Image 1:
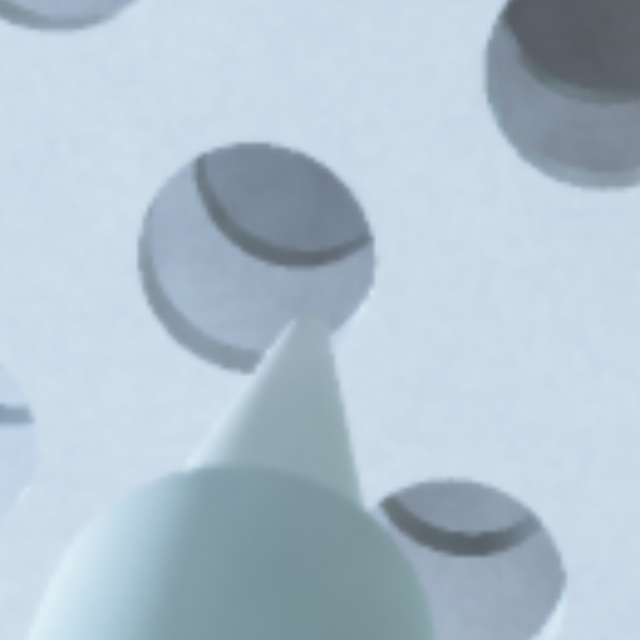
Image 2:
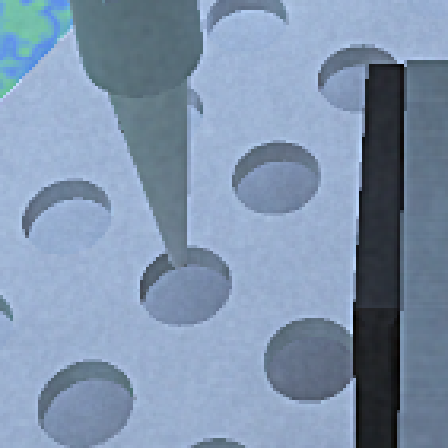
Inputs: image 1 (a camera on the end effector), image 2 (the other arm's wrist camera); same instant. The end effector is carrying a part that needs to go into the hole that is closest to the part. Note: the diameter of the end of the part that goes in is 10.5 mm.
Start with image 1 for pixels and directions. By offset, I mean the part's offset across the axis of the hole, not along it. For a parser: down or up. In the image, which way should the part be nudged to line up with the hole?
up
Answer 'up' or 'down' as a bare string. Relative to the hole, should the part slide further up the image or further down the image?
up
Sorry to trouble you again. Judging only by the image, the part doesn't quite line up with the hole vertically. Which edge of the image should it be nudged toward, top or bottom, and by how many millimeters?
Top, 1 mm
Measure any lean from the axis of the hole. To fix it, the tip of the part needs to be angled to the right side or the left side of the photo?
It needs to be angled to the right side.
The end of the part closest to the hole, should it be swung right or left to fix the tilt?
It should be swung right.
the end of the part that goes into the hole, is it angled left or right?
left
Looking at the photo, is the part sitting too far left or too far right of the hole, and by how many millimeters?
Too far right, 4 mm
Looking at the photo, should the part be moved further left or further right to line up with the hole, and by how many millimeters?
Further left, 4 mm
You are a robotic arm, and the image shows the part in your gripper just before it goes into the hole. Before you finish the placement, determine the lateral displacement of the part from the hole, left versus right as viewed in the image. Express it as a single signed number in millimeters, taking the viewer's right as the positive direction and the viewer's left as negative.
+4 mm
